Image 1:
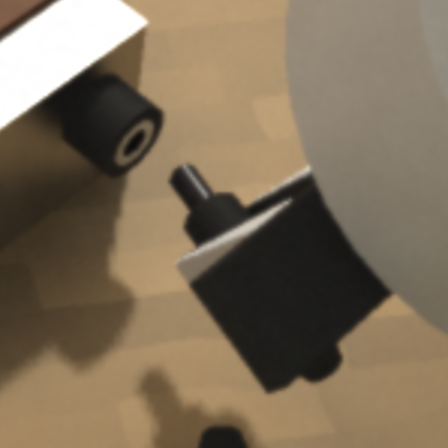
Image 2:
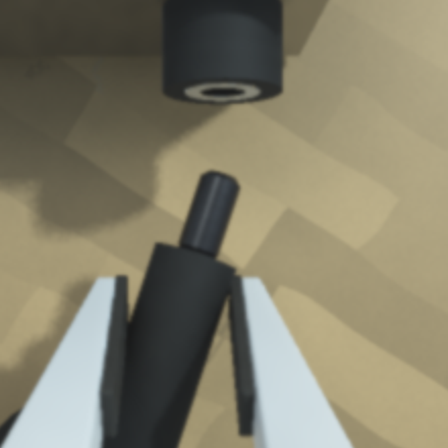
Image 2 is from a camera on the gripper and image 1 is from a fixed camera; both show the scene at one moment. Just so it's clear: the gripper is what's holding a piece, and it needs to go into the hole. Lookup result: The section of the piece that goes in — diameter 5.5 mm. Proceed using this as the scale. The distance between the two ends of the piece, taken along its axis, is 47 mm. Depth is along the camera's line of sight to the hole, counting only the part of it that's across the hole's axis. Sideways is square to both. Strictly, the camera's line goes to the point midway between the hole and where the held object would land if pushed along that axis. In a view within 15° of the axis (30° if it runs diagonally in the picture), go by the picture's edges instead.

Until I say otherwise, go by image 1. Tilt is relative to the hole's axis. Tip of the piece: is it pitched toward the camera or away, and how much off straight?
Away, 14°

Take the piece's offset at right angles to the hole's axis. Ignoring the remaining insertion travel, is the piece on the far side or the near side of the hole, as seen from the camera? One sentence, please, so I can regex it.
It is on the near side.

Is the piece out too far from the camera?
No

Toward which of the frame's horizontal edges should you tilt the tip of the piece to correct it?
Toward the bottom edge

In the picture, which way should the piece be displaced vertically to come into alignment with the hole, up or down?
Down

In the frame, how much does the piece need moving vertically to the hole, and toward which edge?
0.9 mm, toward the bottom edge
